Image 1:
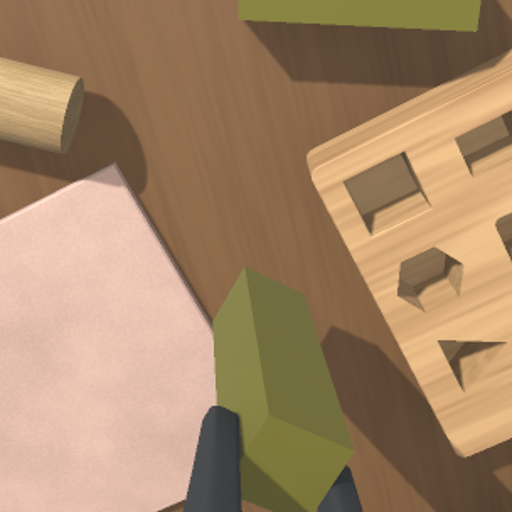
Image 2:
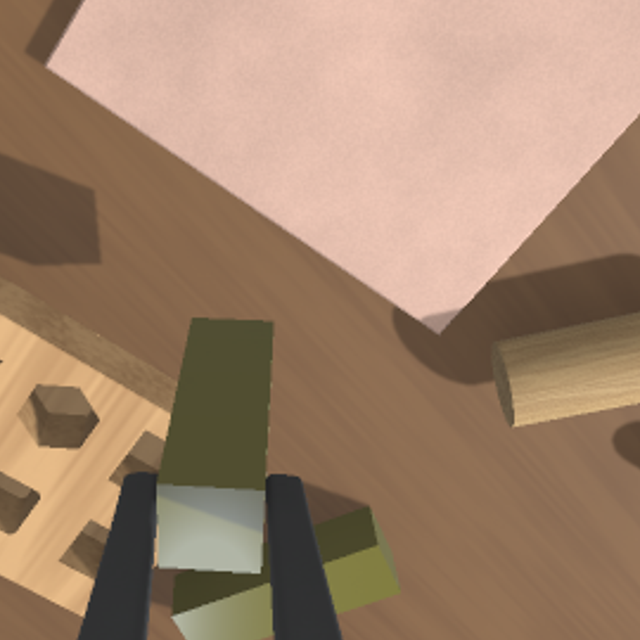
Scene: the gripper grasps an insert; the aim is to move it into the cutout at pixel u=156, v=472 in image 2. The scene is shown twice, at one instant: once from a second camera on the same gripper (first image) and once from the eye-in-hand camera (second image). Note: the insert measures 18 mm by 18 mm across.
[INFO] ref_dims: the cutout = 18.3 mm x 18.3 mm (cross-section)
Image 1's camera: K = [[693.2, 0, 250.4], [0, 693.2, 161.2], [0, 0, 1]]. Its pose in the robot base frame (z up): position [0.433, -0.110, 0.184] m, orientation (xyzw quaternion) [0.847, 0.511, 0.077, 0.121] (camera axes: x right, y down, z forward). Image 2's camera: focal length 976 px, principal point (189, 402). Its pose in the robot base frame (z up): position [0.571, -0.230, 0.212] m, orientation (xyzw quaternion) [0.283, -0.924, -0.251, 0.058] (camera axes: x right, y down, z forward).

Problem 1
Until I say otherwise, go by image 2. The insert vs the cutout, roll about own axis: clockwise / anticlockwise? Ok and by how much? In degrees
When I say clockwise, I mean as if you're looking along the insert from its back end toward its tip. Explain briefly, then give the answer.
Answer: Across its tip, its midline runs from (191, 353) to (272, 357)
Matched to the cutout, that would run from (198, 334) to (264, 376)
So it's rolled about 34° anticlockwise
Final answer: 34° anticlockwise
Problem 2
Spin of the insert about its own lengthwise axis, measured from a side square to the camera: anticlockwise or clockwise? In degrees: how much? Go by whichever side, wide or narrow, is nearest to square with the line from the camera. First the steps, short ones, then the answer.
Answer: Across its tip, its midline runs from (191, 353) to (272, 357)
Square to the camera, that would run from (191, 350) to (271, 360)
So it's rolled about 5° anticlockwise
Final answer: 5° anticlockwise
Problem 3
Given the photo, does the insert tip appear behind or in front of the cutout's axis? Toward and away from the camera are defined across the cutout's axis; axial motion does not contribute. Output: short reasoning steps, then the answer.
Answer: Image 2: tip at (231, 355), cutout at (156, 472)
Image 1: tip at (258, 307), cutout at (388, 195)
Let g be the gap along the axis, d the offset away from image 2's camera, and s the offset to the right in image 2
s ≈ 16.2 mm
In image 2 it looks -27.8 mm out along the axis: 0.56 g + 0.83 d - 0.05 s = -27.8
In image 1 it looks 8.9 mm out along the axis: 0.38 g - 0.41 d - 0.83 s = 8.9
Solving: g = 13.7 mm, d = -41.8 mm
Final answer: In front
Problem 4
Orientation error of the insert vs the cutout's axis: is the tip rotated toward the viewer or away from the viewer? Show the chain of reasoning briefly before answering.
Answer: If it were straight, the insert would be seen about 27° from end-on
It's seen about 29° from end-on
Its back end leans 29 - 27 = 2° away from the viewer, so its tip points toward the viewer
Final answer: Toward
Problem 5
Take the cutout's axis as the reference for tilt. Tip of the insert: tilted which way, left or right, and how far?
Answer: 4° to the right
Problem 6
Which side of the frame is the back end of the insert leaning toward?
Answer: Left
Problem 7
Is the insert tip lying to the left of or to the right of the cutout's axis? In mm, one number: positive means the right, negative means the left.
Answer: 16.2
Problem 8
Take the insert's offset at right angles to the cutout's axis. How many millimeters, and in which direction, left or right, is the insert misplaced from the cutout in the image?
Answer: 16.2 mm, right
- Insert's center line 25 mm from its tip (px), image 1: (267, 360)
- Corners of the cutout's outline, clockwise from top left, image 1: (343, 182), (404, 151), (432, 208), (371, 237)
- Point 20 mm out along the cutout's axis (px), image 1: (404, 222)
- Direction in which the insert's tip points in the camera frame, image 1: [-0.08, -0.28, 0.96]
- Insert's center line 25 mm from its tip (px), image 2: (224, 415)
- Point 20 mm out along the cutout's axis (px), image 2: (151, 519)
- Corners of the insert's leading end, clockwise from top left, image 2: (191, 317), (274, 321), (270, 391), (191, 388)
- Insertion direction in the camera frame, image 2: [0.03, -0.50, 0.87]
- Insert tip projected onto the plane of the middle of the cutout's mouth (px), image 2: (231, 329)
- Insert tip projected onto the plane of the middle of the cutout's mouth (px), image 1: (257, 285)
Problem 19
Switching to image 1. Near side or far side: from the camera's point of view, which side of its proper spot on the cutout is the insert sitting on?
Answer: Far side
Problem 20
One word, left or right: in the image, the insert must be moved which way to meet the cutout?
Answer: right
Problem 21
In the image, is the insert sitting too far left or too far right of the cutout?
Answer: Left
